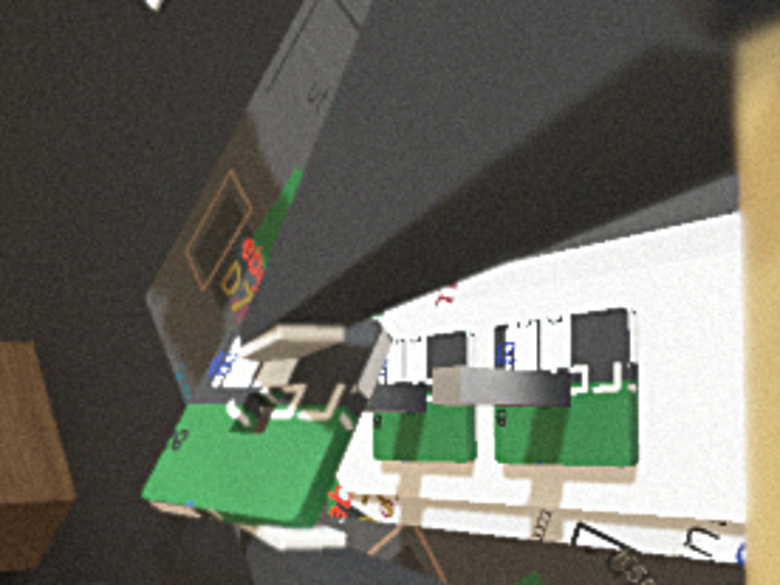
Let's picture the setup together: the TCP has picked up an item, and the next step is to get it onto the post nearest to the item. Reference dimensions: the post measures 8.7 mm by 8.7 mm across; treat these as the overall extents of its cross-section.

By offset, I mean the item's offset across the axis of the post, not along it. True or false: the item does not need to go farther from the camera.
False
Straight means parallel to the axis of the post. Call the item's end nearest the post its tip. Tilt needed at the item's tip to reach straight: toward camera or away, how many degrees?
Toward, 8°
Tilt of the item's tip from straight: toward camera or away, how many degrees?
Away, 8°
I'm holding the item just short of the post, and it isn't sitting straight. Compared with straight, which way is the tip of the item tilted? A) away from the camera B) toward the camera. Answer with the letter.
A
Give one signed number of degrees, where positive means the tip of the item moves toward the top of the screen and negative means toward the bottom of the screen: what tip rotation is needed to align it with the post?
33
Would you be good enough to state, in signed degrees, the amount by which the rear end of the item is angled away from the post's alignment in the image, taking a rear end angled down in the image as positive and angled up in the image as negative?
-33°
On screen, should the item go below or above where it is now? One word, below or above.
above
